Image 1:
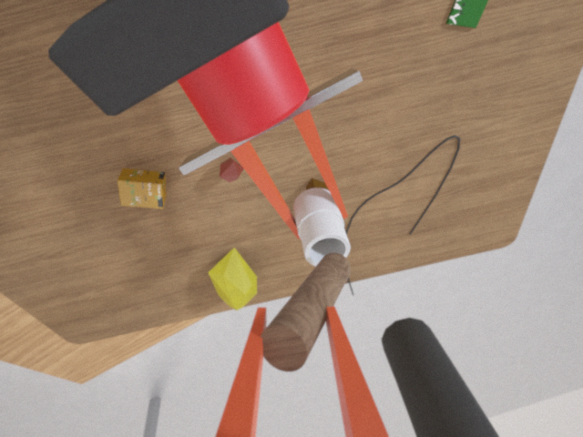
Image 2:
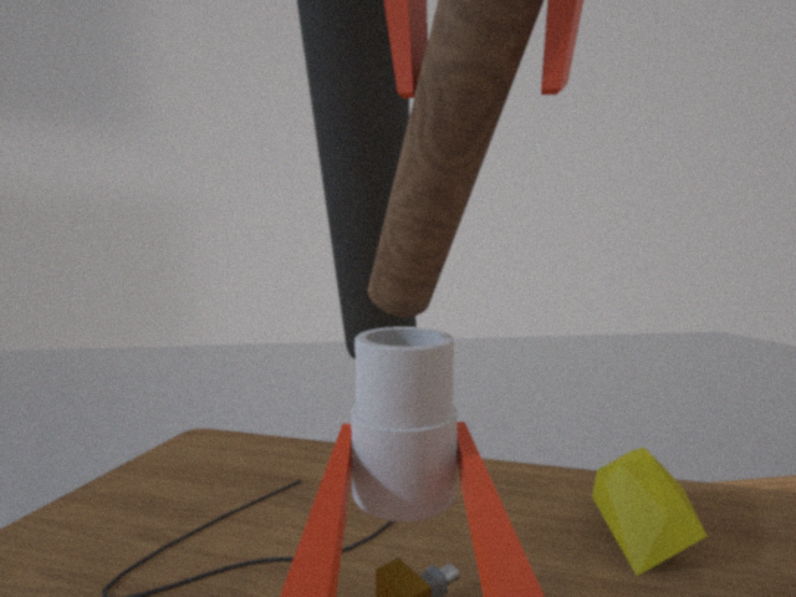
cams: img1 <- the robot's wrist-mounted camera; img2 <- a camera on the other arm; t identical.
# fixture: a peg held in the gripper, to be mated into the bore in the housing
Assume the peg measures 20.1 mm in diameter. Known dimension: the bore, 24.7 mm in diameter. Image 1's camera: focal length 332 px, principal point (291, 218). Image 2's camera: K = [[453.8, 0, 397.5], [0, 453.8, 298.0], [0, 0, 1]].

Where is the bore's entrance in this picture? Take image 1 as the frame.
(327, 251)
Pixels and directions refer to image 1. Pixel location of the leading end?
(335, 267)
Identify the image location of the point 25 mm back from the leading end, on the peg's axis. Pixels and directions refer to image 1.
(325, 282)
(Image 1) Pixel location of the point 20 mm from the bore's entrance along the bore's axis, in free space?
(333, 274)
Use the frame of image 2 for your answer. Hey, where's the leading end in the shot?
(399, 293)
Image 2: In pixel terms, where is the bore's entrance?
(404, 336)
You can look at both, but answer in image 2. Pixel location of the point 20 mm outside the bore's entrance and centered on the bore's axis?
(404, 273)
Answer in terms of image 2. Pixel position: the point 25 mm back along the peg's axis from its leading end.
(419, 228)
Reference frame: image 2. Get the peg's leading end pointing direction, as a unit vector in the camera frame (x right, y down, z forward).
[-0.22, 0.72, 0.66]
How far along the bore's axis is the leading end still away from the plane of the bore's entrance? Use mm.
13 mm
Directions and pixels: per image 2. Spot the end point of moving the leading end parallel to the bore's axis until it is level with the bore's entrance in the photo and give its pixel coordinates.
(399, 335)
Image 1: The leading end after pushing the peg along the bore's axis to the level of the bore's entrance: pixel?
(330, 252)
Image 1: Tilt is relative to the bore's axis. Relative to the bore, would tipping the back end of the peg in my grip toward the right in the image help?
Yes
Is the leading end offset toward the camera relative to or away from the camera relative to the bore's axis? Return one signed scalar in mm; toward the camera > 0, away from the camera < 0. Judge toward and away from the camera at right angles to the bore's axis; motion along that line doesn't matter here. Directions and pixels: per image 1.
-2
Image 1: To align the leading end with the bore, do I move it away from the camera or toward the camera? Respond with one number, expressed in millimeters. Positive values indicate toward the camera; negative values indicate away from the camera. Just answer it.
2
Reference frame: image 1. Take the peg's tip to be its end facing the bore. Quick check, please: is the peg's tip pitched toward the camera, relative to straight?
No
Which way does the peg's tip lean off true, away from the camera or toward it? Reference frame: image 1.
Away
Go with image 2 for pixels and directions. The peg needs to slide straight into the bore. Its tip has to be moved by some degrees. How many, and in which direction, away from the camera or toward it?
35 degrees, toward the camera.
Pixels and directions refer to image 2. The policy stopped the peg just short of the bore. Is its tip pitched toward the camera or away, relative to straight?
Its tip is pitched away from the camera.
